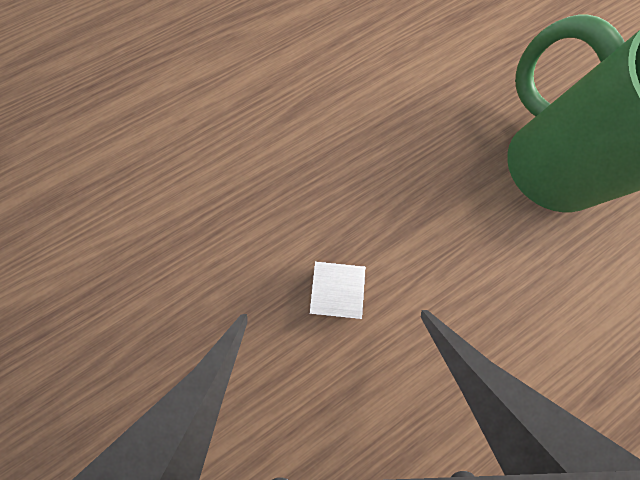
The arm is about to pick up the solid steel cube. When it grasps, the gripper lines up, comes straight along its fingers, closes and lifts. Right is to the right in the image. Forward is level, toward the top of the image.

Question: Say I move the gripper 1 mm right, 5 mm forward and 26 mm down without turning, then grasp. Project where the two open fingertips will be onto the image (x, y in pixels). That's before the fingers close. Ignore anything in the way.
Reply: (259, 306) and (406, 303)

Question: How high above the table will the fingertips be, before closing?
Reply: 11 mm

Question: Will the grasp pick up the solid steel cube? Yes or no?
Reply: Yes

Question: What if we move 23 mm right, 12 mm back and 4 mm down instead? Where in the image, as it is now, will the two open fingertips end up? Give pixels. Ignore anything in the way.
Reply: (293, 341) and (464, 336)
